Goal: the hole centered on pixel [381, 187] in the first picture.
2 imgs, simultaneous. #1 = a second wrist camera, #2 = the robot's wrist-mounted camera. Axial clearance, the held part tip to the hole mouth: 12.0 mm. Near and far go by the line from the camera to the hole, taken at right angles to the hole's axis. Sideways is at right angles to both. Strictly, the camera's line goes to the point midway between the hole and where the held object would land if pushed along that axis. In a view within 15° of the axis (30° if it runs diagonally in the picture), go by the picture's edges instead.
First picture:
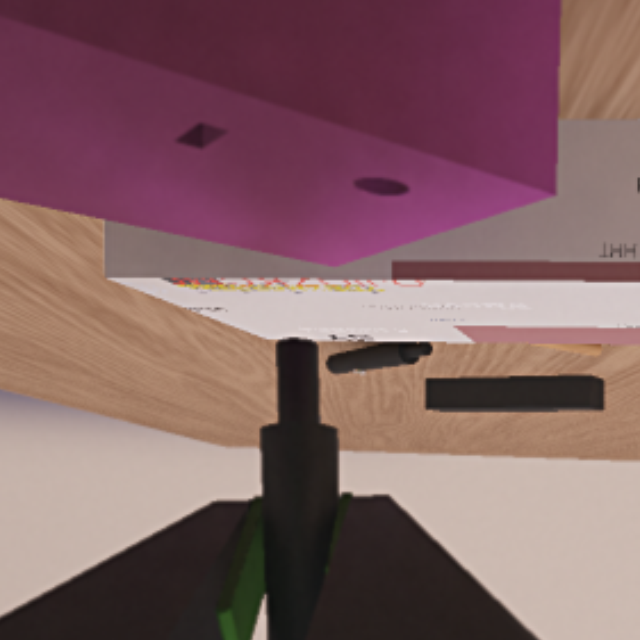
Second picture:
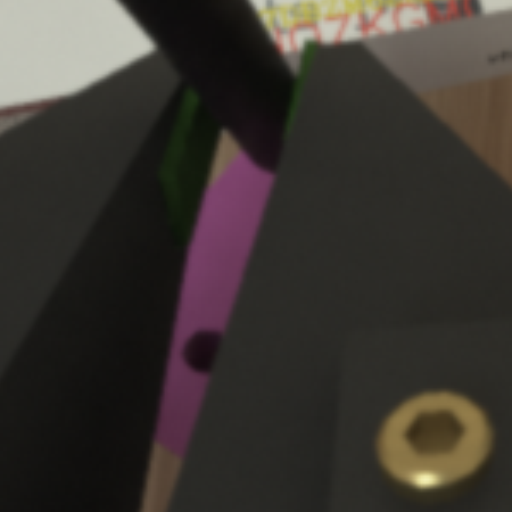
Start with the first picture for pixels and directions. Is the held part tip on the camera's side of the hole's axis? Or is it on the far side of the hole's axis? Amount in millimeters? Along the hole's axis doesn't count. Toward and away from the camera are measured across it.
Far side, 20.1 mm
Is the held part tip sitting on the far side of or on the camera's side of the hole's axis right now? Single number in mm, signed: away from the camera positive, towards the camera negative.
20.1
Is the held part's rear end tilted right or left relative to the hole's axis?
Right
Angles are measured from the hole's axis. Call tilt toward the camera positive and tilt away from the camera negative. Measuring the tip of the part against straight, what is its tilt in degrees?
-10°
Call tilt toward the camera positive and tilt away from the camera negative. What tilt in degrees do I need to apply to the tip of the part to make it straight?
+10°
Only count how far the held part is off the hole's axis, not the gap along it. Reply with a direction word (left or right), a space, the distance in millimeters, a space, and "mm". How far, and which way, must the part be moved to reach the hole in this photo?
right 8.1 mm
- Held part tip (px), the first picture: (297, 343)
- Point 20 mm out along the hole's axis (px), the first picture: (378, 403)
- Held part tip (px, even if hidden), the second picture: (299, 157)
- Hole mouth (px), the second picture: (205, 350)
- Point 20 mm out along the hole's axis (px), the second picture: (171, 305)
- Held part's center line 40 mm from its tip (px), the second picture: (216, 40)
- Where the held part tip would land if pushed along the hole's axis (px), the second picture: (308, 194)
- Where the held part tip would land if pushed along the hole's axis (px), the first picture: (297, 234)
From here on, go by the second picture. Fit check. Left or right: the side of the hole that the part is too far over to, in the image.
Right
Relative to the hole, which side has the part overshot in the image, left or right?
Right
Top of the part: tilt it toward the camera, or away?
Away
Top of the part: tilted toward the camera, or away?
Toward
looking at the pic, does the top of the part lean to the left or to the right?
left
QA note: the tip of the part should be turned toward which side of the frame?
Left
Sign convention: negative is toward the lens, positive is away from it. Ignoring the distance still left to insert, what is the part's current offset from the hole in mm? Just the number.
12.7
